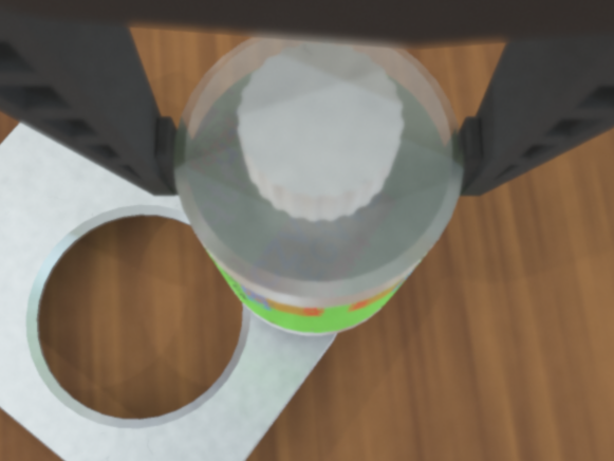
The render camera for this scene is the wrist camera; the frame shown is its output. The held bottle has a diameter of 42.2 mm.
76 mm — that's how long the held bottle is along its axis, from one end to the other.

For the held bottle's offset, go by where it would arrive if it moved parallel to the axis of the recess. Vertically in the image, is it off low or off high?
High

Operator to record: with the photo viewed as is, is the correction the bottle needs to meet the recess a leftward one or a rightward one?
Leftward
